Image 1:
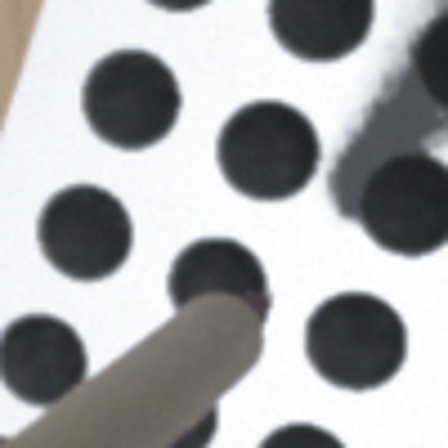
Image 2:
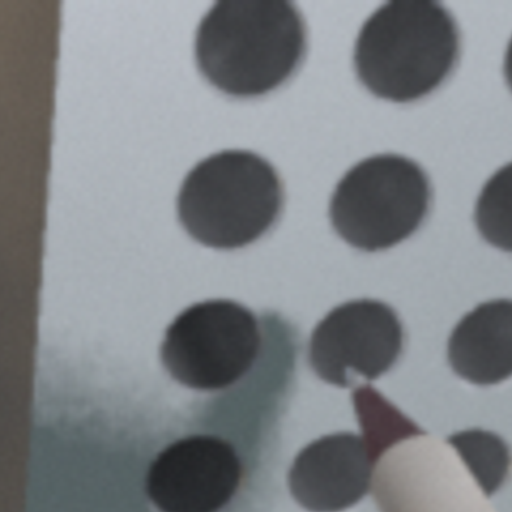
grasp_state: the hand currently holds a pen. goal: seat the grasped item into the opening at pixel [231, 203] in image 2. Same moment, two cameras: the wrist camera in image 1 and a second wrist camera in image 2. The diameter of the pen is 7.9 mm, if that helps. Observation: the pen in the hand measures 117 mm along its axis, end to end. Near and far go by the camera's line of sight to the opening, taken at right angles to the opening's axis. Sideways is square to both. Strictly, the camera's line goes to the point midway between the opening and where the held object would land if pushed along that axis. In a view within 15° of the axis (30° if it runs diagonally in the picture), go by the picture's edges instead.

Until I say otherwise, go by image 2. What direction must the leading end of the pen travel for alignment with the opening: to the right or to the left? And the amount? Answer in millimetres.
1.1 mm left
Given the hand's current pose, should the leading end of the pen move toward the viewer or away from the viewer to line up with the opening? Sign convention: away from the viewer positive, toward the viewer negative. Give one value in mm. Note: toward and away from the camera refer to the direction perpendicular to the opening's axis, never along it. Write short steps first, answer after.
Image 2: leading end at (349, 371), opening at (231, 203)
Image 1: leading end at (271, 295), opening at (355, 341)
Let g be the gap along the axis, d the offset away from image 2's camera, and s the offset to the right in image 2
s ≈ 1.1 mm
In image 2 it looks 16.5 mm out along the axis: 0.54 g + 0.84 d = 16.5
In image 1 it looks 2.1 mm out along the axis: 0.32 g - 0.49 d + 0.81 s = 2.1
Solving: g = 17.1 mm, d = 8.7 mm
Answer: -8.7
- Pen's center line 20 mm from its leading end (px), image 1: (206, 348)
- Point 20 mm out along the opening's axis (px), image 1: (301, 394)
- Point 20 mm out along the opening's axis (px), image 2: (303, 322)
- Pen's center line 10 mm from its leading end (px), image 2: (388, 434)
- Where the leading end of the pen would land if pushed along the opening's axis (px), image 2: (287, 271)
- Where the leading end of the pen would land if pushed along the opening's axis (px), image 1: (318, 256)
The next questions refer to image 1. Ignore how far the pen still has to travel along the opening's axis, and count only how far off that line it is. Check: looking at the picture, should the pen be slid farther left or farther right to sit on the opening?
Farther right
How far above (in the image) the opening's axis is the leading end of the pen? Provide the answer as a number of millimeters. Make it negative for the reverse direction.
7.7
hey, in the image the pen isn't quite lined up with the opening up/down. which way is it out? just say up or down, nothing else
up
